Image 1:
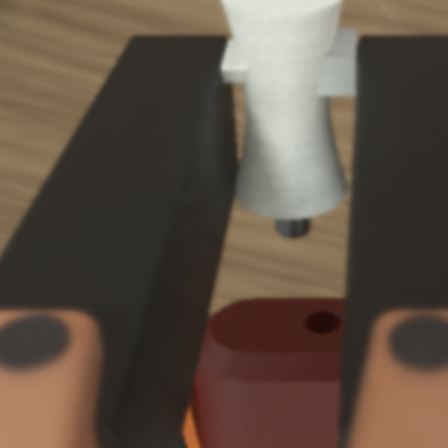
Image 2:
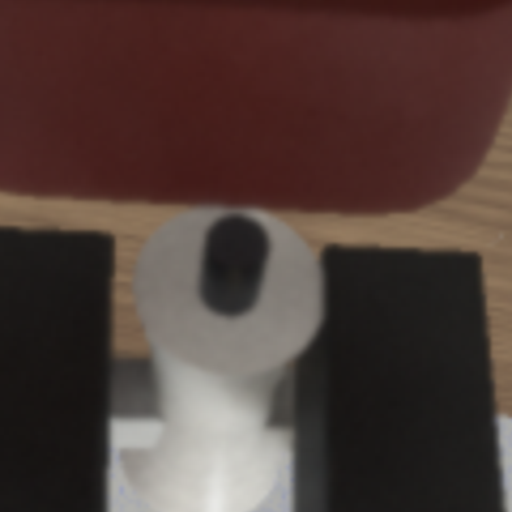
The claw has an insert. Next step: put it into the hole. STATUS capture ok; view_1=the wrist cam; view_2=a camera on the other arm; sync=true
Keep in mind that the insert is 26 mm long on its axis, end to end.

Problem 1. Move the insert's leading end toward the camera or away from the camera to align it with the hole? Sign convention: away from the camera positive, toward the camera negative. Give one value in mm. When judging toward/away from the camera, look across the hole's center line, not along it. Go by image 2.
-0.4

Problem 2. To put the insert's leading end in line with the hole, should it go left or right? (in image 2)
left

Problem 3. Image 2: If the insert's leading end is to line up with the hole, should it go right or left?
left

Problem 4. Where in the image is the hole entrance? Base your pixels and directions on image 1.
(322, 321)

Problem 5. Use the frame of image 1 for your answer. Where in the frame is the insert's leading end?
(293, 229)

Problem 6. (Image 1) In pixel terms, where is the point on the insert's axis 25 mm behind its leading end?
(283, 1)

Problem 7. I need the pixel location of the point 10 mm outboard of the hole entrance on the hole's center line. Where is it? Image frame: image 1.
(319, 244)

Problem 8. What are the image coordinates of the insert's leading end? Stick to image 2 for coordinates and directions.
(237, 241)

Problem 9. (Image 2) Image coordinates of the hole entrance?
(208, 105)

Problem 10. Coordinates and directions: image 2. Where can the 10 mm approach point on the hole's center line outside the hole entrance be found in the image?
(193, 219)

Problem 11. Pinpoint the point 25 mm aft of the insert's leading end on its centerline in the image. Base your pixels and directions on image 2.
(201, 442)

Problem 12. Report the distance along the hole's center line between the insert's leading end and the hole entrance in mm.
11.9 mm

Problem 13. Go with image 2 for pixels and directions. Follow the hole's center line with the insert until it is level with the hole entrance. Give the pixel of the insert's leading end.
(261, 108)

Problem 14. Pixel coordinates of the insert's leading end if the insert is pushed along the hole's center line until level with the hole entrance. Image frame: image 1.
(297, 321)
